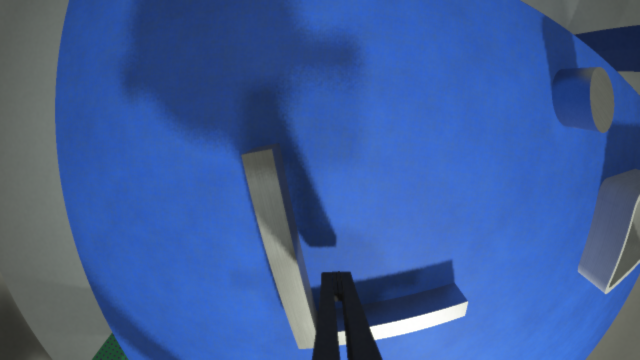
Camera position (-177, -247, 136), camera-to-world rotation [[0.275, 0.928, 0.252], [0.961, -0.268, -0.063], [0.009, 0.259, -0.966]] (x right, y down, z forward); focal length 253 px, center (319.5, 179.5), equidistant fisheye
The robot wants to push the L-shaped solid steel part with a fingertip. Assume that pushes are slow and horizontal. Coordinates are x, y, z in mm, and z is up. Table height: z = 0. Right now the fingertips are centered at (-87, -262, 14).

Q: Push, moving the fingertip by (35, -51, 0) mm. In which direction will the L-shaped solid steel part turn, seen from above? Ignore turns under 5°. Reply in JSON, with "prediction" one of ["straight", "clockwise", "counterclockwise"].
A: {"prediction": "counterclockwise"}
